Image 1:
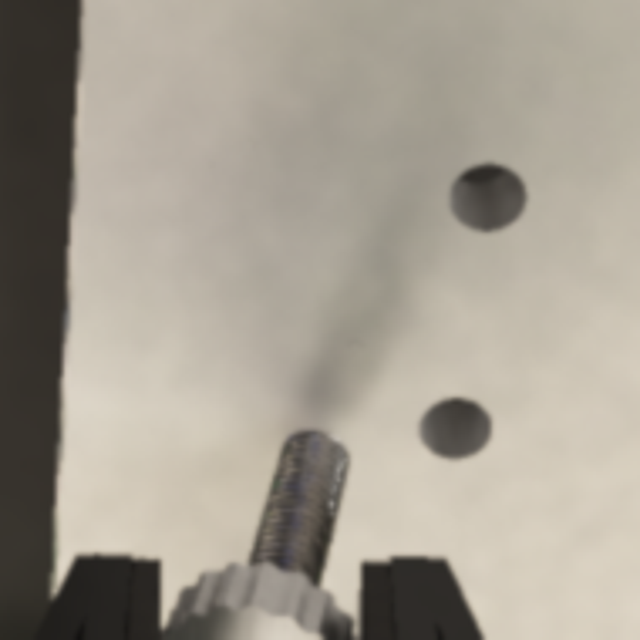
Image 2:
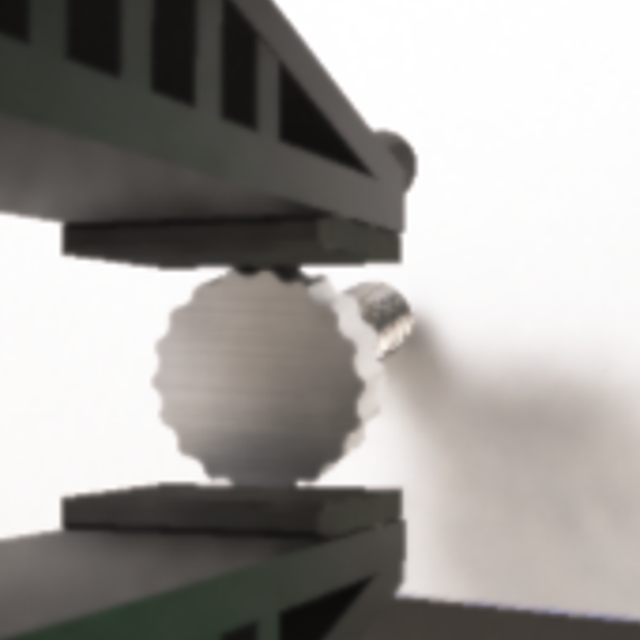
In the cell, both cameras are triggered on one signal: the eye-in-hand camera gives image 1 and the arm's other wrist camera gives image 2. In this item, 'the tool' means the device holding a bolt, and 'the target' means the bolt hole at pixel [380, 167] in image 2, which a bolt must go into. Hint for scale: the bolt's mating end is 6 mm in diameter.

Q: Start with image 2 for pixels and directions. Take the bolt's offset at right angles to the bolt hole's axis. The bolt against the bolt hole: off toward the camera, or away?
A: toward the camera

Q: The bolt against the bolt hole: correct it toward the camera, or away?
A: away

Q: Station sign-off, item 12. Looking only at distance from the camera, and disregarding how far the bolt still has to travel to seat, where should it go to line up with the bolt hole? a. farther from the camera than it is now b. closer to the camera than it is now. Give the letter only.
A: a

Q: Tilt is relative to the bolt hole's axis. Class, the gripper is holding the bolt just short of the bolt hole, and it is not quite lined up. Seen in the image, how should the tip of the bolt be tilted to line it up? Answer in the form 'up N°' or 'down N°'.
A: down 11.0°

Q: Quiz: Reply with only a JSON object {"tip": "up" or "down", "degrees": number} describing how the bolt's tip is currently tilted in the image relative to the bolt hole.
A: {"tip": "up", "degrees": 11.0}

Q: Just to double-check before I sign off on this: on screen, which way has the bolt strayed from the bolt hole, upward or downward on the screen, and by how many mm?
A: Downward, 11.3 mm

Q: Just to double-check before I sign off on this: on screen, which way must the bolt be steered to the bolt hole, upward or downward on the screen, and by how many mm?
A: Upward, 11.3 mm

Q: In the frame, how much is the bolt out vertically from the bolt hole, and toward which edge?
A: 11.3 mm, toward the bottom edge
